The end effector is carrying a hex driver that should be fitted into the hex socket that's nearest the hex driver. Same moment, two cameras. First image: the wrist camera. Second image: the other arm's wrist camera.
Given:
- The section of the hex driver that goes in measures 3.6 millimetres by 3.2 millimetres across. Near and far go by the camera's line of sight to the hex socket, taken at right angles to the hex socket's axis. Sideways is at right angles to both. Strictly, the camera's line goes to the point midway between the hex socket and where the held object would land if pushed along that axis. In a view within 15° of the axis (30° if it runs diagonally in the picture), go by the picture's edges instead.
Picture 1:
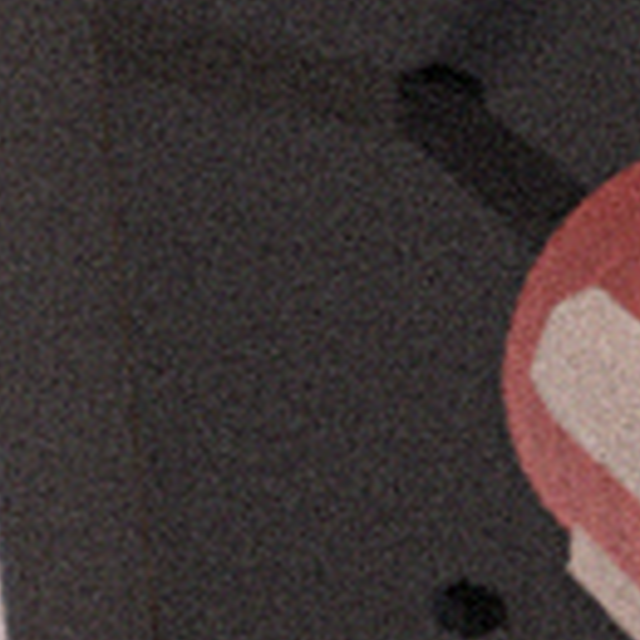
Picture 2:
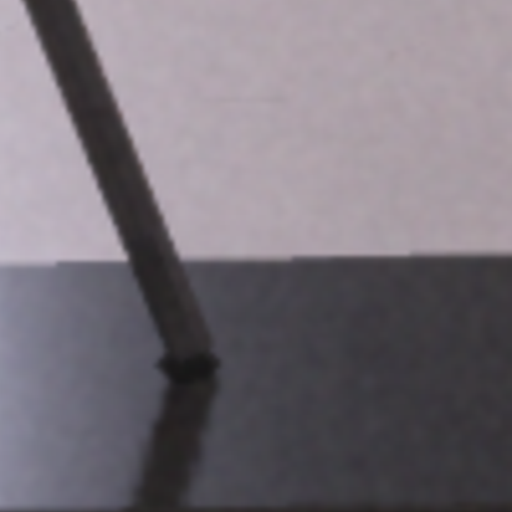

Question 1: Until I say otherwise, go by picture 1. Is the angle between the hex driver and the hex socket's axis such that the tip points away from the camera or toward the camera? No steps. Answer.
away

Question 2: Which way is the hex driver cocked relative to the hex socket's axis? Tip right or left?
left

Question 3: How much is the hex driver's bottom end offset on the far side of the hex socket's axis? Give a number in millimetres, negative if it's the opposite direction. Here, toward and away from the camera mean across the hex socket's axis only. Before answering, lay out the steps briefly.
Picture 1: tip at (435, 115), hex socket at (438, 100)
Picture 2: tip at (192, 354), hex socket at (188, 364)
Let g be the gap along the axis, d the offset away from picture 1's camera, and s the offset to the right in picture 1
s ≈ 0.1 mm
In picture 1 it looks 0.8 mm out along the axis: 0.57 g + 0.82 d = 0.8
In picture 2 it looks 0.7 mm out along the axis: 0.77 g - 0.18 d + 0.61 s = 0.7
Solving: g = 0.9 mm, d = 0.3 mm
=> 0.3
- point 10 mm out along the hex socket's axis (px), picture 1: (401, 215)
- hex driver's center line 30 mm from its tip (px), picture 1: (598, 248)
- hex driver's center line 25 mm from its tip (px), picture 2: (67, 46)
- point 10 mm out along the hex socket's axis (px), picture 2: (187, 257)
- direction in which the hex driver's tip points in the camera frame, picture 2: [0.38, 0.90, 0.19]
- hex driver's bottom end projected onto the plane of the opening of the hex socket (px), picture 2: (192, 364)
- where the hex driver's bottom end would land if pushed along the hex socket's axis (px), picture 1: (438, 104)

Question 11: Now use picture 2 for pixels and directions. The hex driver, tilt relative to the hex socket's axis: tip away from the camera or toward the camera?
toward
